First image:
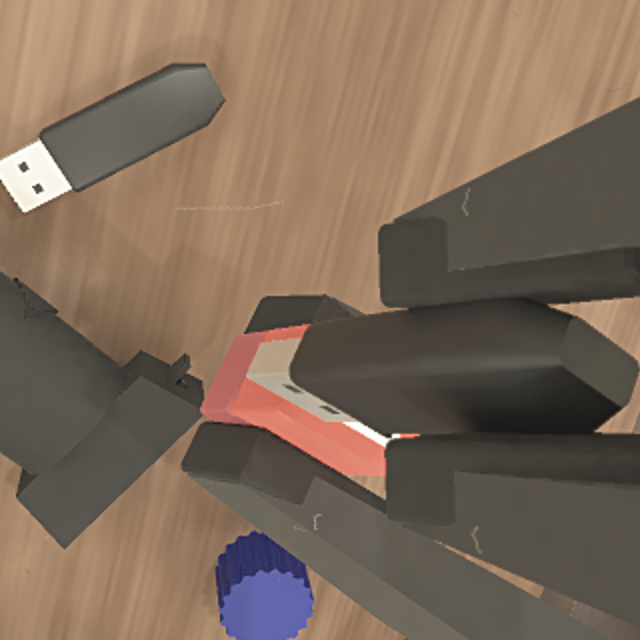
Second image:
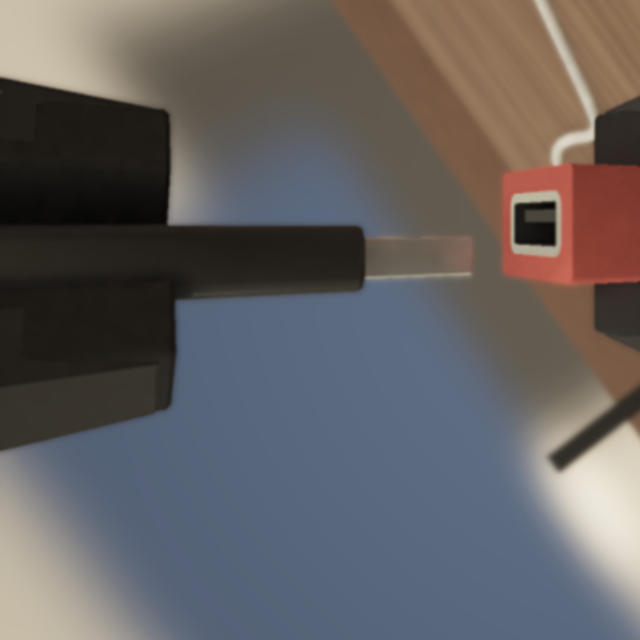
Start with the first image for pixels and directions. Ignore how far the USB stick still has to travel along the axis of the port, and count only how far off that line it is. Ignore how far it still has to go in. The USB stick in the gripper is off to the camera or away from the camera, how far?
To the camera, 12 mm.

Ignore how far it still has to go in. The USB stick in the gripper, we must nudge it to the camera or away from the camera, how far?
Away from the camera, 12 mm.

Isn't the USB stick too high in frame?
Yes

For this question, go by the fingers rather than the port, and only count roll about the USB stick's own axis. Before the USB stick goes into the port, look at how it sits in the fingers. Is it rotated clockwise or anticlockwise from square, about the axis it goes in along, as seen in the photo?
It's rotated clockwise from square.

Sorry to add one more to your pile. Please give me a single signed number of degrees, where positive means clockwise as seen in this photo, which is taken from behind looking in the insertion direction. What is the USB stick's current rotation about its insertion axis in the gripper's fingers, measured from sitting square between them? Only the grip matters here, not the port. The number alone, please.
29

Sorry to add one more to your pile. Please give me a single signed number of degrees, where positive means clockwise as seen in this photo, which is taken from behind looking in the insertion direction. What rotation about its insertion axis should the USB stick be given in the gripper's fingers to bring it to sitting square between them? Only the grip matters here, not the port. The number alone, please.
-29
